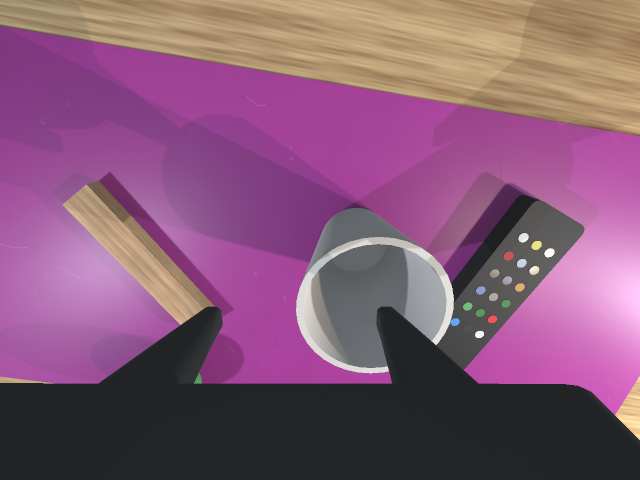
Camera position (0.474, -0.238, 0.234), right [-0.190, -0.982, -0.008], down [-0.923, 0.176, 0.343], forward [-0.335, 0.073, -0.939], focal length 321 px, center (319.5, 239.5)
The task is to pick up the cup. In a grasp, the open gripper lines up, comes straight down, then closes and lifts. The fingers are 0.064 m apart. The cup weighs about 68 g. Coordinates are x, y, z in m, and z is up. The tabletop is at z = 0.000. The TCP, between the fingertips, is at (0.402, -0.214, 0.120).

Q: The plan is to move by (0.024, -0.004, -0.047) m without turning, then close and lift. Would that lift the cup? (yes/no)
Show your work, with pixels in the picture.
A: Open fingertips: (242, 227) and (364, 227)
Their height above the table: 0.073 m
Way in: a finger hits the cup at (370, 245).
Answer: no
